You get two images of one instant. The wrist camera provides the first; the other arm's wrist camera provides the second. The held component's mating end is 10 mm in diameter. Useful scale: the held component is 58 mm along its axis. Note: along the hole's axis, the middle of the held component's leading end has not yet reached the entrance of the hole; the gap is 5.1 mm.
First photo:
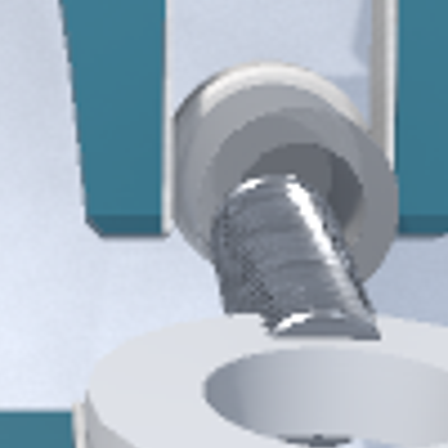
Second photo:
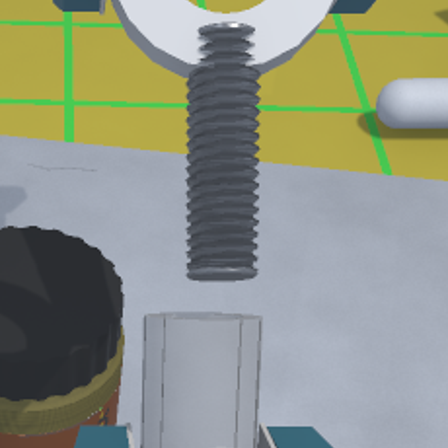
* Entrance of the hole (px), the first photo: (298, 209)
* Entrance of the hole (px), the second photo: (202, 316)
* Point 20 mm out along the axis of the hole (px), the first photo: (328, 247)
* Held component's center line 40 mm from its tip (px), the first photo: (336, 430)

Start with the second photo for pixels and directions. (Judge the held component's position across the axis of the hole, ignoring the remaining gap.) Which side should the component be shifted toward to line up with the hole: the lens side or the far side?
the lens side

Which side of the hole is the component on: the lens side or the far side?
the far side
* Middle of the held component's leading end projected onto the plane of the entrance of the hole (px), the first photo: (266, 225)
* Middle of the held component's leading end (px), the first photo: (272, 235)
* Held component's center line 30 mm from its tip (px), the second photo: (223, 49)

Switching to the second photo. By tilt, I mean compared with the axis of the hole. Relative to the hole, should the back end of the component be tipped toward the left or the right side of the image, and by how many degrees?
Toward the right side, 1.8 degrees
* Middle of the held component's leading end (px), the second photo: (221, 277)

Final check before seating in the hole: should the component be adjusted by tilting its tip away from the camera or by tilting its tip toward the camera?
It should be adjusted by tilting its tip 8.9° away from the camera.

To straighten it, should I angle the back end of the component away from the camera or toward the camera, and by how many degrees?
Toward the camera, 8.9 degrees
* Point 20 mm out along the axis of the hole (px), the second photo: (208, 161)
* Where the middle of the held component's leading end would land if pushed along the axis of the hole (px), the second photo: (220, 315)

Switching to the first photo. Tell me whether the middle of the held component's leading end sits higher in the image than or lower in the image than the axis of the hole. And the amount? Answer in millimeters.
Lower, 1 mm

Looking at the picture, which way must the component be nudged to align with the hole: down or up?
Up
